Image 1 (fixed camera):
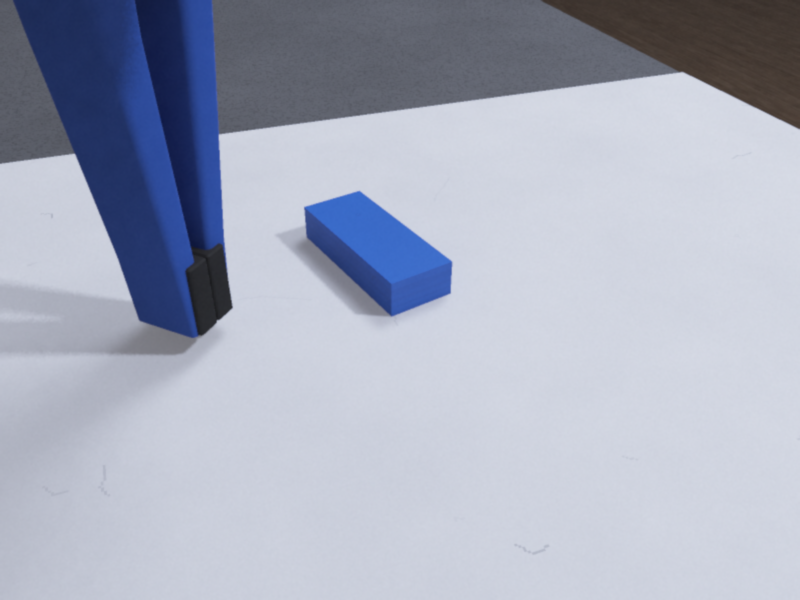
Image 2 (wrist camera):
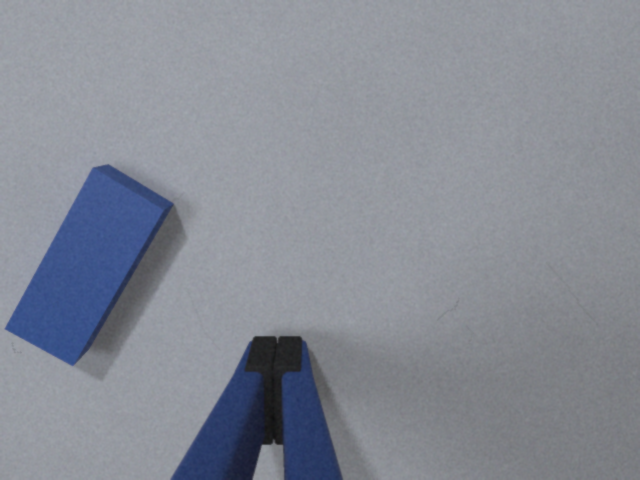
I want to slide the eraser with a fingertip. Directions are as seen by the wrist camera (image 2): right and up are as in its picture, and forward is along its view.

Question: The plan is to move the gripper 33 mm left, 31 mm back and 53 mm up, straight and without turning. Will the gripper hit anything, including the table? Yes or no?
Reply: No

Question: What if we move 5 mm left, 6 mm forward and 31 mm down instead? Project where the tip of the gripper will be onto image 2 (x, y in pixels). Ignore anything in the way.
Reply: (262, 464)
